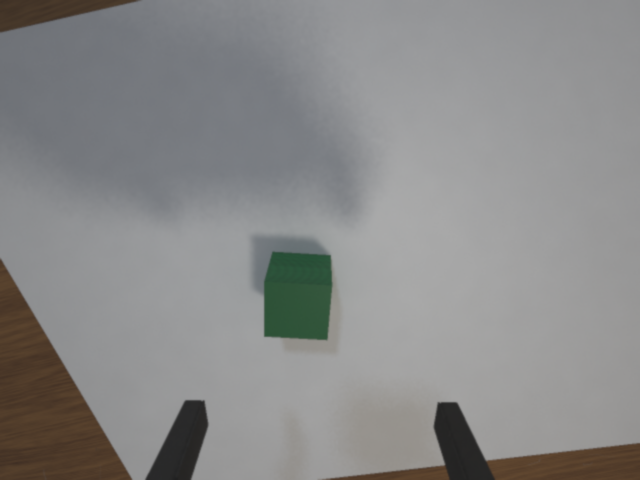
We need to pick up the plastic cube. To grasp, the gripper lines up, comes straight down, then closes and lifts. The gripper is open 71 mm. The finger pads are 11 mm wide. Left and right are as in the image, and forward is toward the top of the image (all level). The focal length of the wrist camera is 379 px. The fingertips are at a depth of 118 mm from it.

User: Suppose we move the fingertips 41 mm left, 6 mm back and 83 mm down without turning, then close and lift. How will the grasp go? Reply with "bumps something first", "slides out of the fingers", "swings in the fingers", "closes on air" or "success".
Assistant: bumps something first
